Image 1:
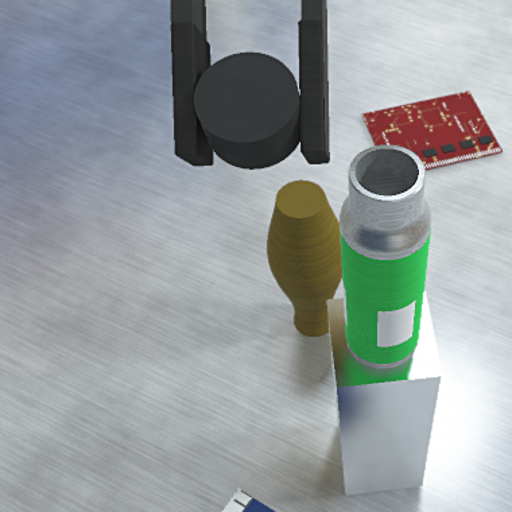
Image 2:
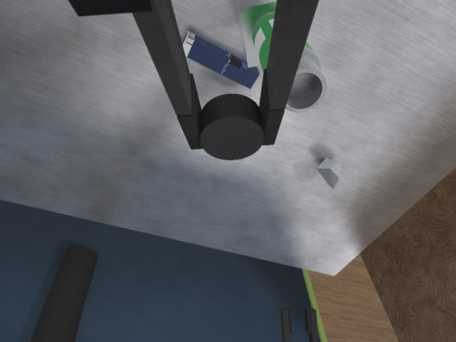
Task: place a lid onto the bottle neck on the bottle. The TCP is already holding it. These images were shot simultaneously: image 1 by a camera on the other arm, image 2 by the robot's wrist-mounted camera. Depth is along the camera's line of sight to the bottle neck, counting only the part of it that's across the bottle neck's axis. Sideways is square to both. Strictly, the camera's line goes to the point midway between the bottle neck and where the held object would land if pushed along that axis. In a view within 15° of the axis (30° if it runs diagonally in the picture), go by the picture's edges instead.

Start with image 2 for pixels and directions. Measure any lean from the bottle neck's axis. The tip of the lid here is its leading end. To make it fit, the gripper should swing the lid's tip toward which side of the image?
Left
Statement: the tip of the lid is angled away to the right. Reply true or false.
true
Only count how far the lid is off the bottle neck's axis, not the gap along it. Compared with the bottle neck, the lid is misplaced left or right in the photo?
Left
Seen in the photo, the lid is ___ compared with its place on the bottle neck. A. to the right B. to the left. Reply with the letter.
B
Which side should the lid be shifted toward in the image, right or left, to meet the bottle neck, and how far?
Right, 35.1 mm
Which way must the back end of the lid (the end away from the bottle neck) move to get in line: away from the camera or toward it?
Toward it
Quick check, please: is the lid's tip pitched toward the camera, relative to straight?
Yes
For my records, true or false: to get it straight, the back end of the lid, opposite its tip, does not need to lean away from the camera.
True
